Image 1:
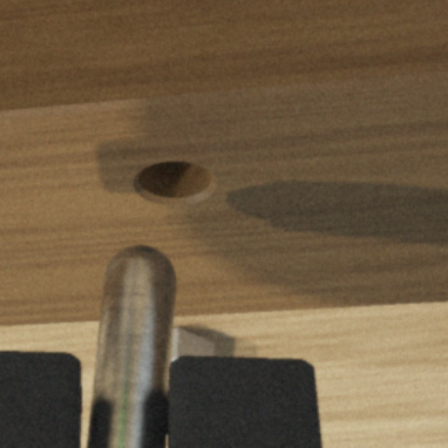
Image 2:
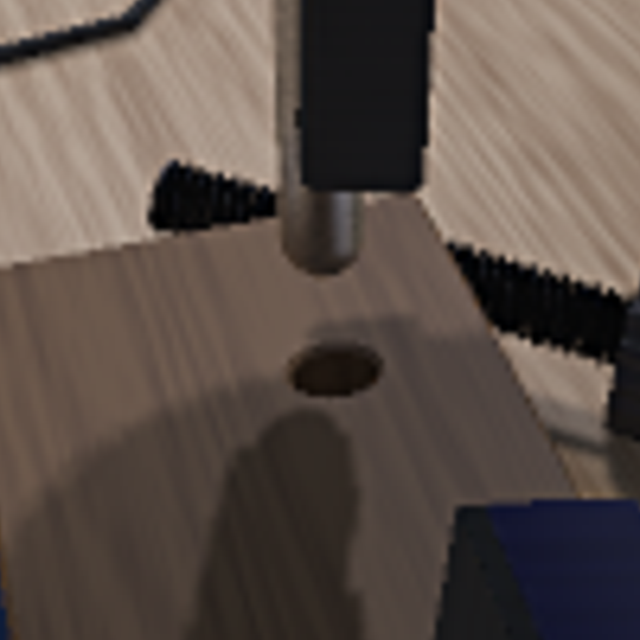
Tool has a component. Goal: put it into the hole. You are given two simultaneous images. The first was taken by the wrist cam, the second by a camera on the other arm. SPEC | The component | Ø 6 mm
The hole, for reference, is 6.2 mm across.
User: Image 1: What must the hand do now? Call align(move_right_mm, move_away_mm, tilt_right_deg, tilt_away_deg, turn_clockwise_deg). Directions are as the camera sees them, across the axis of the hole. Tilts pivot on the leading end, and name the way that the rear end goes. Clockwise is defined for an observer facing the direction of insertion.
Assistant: align(2.7, -0.2, 4, 4, 0)
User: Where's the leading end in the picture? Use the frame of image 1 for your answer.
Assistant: [142, 250]
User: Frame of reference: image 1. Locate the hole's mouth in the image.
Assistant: [174, 184]
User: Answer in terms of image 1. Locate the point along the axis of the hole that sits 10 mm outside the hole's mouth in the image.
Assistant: [176, 289]
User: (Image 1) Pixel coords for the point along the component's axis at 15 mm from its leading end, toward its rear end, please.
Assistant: [128, 419]
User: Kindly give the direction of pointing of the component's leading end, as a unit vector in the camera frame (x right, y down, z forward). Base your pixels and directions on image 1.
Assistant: [0.12, -0.75, 0.65]
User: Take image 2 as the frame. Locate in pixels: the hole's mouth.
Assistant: [334, 369]
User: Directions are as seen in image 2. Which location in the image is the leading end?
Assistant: [322, 272]
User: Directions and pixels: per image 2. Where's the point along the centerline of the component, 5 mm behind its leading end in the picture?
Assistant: [321, 207]
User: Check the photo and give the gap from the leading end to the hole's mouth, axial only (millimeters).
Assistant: 6 mm
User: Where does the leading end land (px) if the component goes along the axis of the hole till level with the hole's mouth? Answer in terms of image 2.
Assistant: [329, 349]
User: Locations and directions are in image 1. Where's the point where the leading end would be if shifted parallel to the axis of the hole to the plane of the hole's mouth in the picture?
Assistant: [143, 185]
